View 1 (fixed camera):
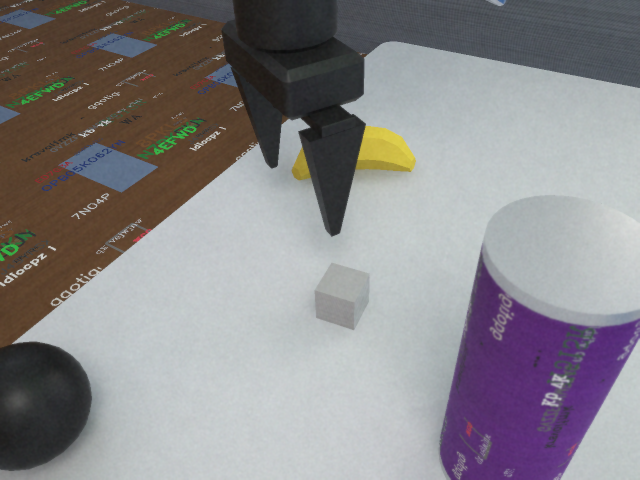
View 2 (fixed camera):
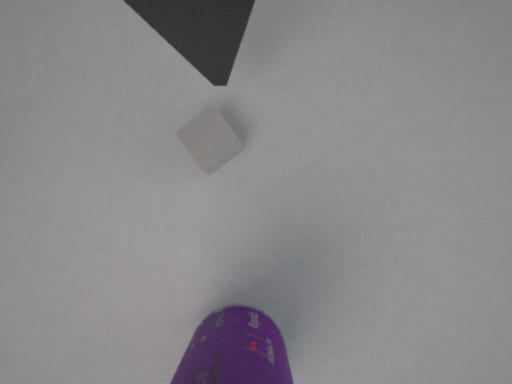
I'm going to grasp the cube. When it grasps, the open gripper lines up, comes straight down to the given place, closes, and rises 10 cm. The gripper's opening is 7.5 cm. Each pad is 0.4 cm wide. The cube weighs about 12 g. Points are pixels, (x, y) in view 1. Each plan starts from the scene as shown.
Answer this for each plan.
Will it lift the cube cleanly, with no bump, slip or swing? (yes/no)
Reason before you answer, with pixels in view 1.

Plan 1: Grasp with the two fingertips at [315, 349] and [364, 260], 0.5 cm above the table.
Way in: the body of the gripper hits the can at [580, 210].
Answer: no

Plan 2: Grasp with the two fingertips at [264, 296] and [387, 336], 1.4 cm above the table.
Way in: clear.
Between the pads: nothing. They close 0.5 cm to the side of it.
Answer: no

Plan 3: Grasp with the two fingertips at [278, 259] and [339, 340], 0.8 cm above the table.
Way in: clear.
The fingers overlap it by 1.6 cm from their tips.
They meet a corner or a slope.
That's too steep for friction to hold.
Answer: no

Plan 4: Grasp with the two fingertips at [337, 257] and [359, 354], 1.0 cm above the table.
Way in: clear.
The fingers overlap it by 1.4 cm from their tips.
Width at the pads: 3.1 cm
Once gripped, the pads press on it about 5° from head-on.
Weight: about 12 g
Center of mass: [342, 296], 0.3 cm horizontally from the middle of where it's gripped
The pads can hold that.
Answer: yes

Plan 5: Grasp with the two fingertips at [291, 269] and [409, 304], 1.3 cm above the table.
Way in: clear.
The fingers overlap it by 1.1 cm from their tips.
Width at the pads: 2.3 cm
Once gripped, the pads press on it head-on.
Weight: about 12 g
Center of mass: [342, 296], 0.7 cm horizontally from the middle of where it's gripped
The pads can hold that.
Answer: yes
